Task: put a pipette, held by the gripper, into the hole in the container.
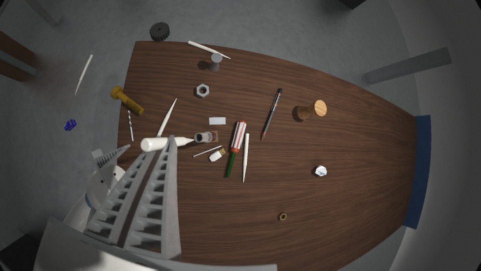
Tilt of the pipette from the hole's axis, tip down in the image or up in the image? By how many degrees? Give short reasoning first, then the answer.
Tip at [193, 139]
50 mm back along its center line: [179, 141]
If it were straight, that would be at [179, 141]
The difference has a component of 0.0 px up in the image
At about 1.1 px/mm, that's 0.0 / 1.1 = 0.0 mm
Its rear end leans asin(0.0 / 50) = 0° that way
Final answer: 0°
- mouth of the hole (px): [198, 137]
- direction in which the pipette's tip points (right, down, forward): [-0.01, -0.01, 1.00]
